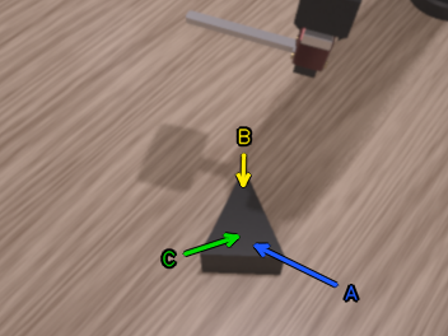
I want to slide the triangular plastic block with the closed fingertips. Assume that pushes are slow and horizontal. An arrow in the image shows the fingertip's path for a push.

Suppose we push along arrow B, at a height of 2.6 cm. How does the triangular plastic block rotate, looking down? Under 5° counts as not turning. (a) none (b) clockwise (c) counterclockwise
a
